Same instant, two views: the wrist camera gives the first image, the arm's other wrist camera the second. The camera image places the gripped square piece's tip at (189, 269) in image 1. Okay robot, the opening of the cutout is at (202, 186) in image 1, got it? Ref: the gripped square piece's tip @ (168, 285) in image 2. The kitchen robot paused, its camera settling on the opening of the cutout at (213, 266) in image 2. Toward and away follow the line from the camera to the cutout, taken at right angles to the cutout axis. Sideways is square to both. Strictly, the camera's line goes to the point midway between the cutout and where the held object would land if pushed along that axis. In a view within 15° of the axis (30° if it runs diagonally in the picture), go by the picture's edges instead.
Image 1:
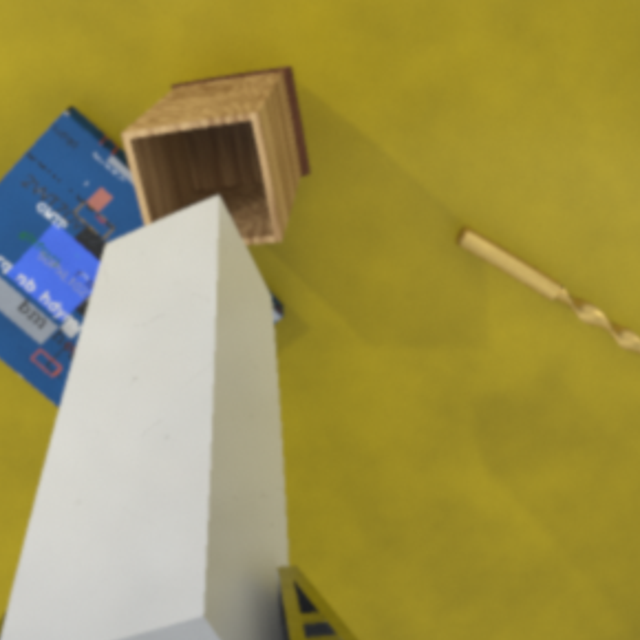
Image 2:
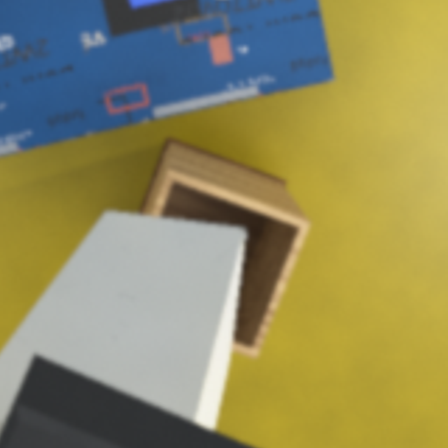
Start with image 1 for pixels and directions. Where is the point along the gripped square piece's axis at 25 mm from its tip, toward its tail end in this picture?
(185, 322)

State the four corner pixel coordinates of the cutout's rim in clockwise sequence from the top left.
(129, 138), (251, 120), (273, 235), (157, 248)

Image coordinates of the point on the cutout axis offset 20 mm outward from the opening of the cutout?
(188, 209)

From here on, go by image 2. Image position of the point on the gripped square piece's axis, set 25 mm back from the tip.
(150, 328)

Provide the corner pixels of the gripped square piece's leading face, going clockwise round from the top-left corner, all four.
(106, 210), (245, 228), (229, 358), (96, 340)

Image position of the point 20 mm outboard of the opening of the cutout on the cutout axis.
(216, 285)

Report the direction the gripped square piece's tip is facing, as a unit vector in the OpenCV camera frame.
[0.07, -0.39, 0.92]

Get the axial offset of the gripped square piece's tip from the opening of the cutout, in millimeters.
33

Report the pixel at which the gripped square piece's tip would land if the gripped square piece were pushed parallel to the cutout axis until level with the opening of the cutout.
(169, 253)

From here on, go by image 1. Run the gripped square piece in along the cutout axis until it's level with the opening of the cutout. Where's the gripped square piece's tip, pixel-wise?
(213, 223)

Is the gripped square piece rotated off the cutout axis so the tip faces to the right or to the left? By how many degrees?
9° left

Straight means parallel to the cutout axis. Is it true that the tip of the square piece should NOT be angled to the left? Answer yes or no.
yes

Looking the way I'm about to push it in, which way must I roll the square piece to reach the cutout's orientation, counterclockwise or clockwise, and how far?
Clockwise, 14°.

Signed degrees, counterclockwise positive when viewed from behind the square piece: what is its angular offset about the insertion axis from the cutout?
+14

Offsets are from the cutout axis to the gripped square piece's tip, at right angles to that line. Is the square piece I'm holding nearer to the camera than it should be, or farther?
It's farther than it should be.

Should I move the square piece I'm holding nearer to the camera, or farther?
I should move it nearer.

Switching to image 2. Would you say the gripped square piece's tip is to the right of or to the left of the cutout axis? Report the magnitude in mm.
10 mm left
